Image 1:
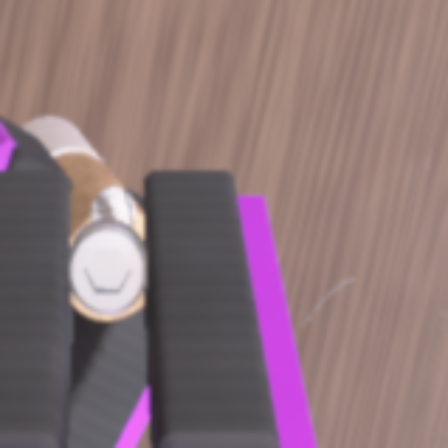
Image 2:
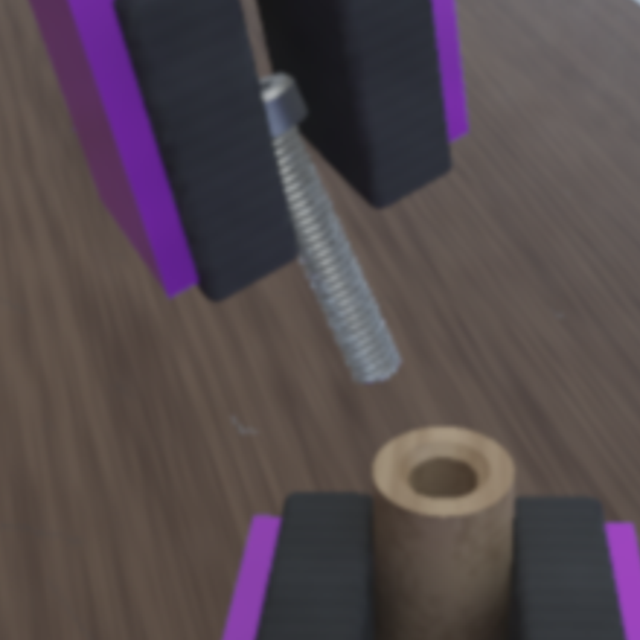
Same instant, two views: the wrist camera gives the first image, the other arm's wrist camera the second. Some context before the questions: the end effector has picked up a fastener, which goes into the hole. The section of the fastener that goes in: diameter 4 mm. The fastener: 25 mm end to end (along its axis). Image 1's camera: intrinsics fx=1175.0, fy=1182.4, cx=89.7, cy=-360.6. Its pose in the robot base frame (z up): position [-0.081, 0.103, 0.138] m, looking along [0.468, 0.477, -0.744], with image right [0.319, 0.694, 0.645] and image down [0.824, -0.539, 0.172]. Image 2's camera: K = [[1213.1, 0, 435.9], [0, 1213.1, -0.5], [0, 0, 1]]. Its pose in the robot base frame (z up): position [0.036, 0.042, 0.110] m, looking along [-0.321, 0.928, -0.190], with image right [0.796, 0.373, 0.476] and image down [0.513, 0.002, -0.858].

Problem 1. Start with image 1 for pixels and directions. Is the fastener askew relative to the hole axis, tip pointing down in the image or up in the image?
Down
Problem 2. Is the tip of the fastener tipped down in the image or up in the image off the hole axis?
Down
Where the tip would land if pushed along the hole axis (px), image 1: (99, 189)
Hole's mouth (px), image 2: (443, 469)
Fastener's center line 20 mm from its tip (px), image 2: (277, 146)
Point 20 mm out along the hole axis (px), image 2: (447, 223)
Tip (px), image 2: (378, 370)
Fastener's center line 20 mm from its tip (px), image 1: (108, 256)
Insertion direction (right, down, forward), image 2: [-0.01, 0.97, 0.25]
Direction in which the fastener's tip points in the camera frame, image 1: [0.04, 0.27, 0.96]
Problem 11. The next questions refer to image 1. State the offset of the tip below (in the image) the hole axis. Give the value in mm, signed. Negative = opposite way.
-7
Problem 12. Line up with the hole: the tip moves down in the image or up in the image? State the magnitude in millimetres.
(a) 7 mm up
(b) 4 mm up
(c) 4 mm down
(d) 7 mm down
d
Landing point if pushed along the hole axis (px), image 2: (378, 425)
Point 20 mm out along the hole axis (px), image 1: (185, 371)
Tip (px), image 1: (113, 208)
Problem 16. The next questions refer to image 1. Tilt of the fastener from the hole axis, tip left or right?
Right
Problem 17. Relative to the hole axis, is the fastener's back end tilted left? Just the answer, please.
Yes
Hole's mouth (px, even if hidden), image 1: (113, 264)
